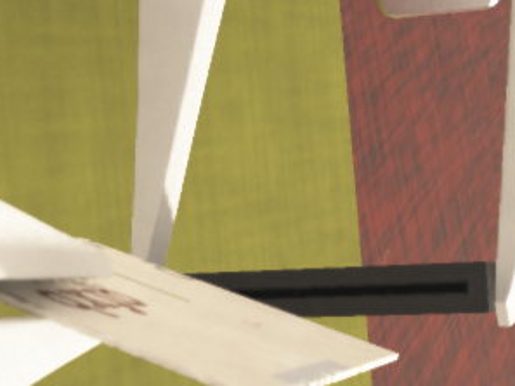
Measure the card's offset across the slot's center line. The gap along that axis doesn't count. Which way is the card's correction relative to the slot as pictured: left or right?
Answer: Right
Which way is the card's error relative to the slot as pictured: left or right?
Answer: Left
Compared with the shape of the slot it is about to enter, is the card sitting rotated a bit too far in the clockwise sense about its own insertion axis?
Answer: Yes
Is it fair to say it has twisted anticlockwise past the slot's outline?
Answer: No
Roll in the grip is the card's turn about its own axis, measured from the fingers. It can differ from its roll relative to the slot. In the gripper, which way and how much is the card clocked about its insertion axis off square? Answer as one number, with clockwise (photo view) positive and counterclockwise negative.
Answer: 22°
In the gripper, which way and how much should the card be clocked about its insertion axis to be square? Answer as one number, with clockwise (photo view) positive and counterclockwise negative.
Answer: -22°
